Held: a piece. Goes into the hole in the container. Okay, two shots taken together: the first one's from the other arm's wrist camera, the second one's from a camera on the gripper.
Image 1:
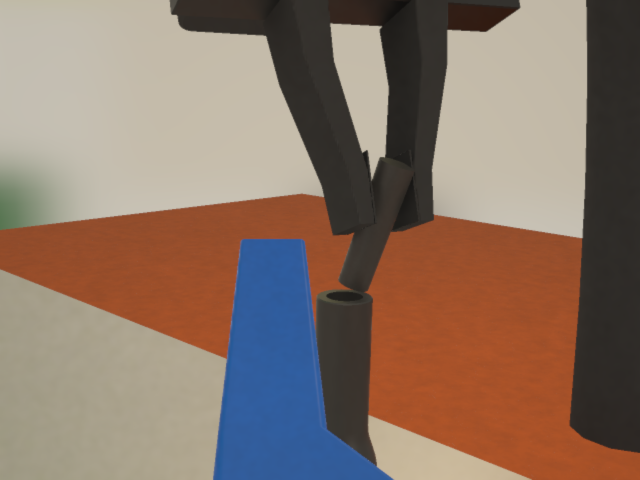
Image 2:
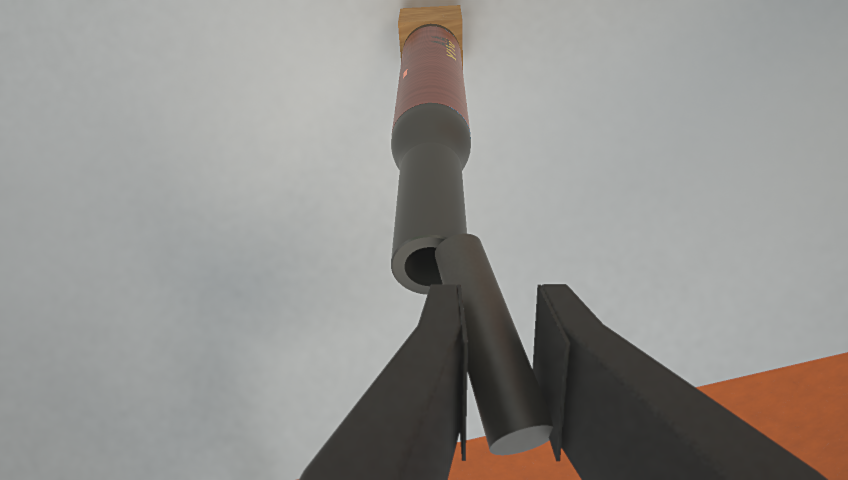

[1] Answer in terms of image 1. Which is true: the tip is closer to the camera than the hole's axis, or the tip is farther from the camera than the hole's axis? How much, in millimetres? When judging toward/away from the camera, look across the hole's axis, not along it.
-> 8.7 mm farther

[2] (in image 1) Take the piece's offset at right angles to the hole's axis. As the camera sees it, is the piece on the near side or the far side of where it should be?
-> the far side

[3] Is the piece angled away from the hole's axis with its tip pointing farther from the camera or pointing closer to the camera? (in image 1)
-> Farther
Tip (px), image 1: (353, 284)
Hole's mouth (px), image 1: (344, 296)
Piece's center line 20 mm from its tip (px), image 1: (373, 230)
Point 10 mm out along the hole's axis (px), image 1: (345, 266)
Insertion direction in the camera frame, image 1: [-0.02, 0.98, 0.20]
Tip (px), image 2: (458, 249)
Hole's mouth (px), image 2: (430, 267)
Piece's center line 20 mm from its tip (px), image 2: (484, 325)
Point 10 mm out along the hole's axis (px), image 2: (430, 297)
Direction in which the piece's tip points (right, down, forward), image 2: [-0.22, -0.74, 0.63]
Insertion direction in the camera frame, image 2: [0.01, -0.61, 0.79]
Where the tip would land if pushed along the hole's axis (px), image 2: (457, 244)
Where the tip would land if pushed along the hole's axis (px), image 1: (353, 289)
